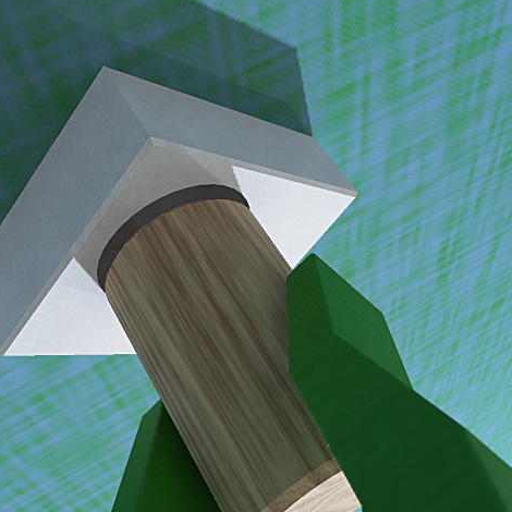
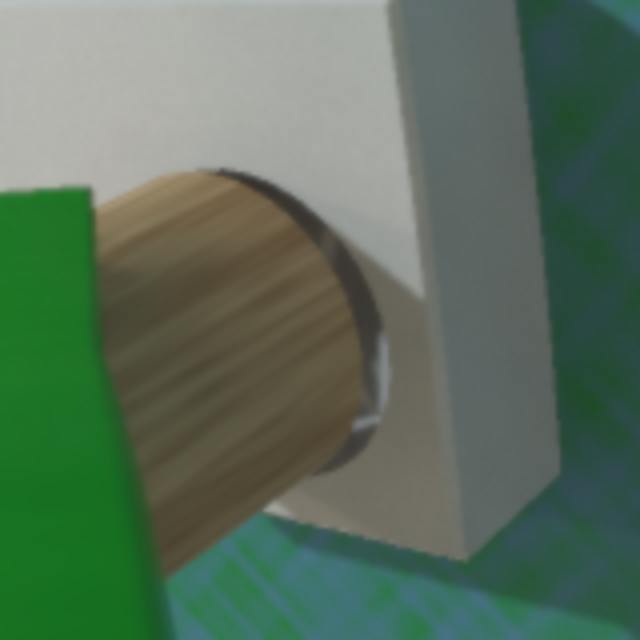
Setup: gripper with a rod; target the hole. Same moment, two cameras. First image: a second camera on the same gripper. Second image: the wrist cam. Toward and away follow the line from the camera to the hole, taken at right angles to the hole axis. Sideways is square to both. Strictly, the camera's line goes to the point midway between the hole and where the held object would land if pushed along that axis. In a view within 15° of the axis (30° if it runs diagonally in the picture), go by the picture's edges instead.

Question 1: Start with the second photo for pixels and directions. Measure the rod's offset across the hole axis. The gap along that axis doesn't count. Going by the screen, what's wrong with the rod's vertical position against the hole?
It's high
